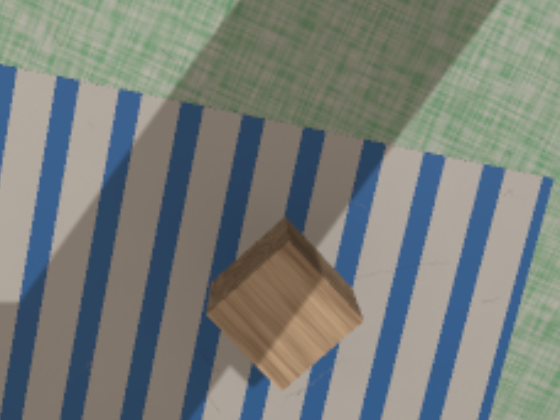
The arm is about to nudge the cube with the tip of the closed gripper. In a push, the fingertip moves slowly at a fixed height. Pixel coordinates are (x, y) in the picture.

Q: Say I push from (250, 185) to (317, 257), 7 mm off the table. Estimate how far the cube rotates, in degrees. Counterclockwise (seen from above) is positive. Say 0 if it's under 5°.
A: -42
